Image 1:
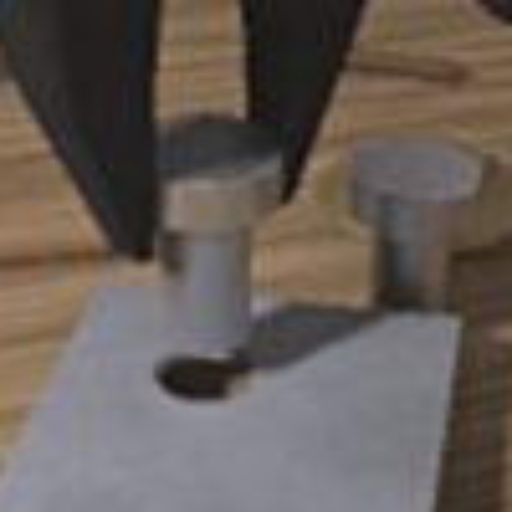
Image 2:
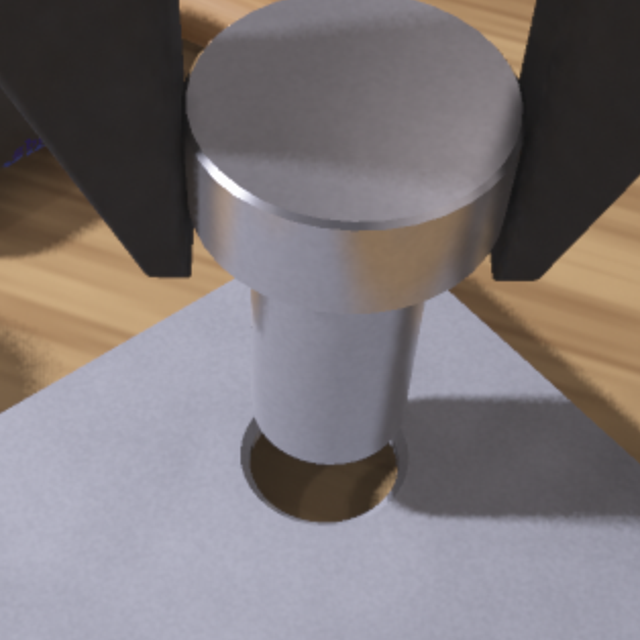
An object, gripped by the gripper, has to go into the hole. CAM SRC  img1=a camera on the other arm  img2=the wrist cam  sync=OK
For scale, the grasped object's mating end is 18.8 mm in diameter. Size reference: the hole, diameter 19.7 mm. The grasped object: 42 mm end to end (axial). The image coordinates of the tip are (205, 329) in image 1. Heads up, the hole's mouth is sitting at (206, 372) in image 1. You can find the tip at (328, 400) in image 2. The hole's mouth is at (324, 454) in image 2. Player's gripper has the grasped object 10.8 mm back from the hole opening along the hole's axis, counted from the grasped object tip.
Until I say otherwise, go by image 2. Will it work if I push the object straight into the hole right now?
Yes. It's lined up and straight, so slide it straight in.
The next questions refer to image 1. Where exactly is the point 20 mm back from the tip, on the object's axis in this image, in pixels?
(205, 244)
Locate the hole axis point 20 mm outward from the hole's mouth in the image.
(205, 291)
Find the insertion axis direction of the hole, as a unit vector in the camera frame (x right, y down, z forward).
[0.05, 0.88, 0.48]
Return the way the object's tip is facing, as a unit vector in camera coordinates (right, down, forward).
[0.05, 0.88, 0.48]
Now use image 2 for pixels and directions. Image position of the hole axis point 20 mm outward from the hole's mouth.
(333, 350)
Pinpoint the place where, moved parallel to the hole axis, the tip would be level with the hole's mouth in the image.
(324, 453)
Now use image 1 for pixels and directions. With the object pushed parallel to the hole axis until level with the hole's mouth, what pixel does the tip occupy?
(205, 372)
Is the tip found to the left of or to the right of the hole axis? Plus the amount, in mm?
0.1 mm left
